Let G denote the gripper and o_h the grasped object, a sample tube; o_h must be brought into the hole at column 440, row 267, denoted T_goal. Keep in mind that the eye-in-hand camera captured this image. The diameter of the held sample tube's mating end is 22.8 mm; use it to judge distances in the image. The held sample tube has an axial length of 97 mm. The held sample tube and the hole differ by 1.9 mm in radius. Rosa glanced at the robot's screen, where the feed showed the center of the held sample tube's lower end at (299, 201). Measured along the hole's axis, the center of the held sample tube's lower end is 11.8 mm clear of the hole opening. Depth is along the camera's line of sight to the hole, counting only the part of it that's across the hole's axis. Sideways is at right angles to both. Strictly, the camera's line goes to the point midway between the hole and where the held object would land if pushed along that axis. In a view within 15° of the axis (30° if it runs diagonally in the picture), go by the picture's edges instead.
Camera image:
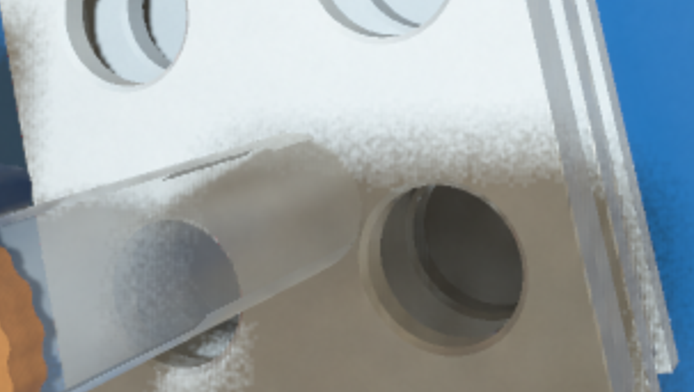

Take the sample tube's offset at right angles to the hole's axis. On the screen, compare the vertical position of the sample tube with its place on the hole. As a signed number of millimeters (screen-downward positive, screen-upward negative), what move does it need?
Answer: +19.8 mm
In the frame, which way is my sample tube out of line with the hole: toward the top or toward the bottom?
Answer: top
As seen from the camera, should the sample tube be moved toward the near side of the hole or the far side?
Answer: near
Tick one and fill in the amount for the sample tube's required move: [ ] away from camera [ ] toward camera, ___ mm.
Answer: Toward camera, 11.6 mm
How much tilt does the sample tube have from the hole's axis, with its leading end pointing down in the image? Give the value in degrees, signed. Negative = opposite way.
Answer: 0.9
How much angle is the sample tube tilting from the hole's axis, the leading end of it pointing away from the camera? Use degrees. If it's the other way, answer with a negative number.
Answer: -1.6
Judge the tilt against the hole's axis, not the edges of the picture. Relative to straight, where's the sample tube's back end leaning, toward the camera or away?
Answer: It's leaning away from the camera.
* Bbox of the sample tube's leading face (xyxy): [244, 138, 356, 264]
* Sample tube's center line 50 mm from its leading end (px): (138, 264)
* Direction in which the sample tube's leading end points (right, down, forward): [0.51, 0.03, 0.86]
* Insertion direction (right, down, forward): [0.48, 0.03, 0.87]
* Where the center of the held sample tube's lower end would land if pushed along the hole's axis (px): (326, 189)
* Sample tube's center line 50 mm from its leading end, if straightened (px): (148, 266)
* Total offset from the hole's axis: 0.0230 m
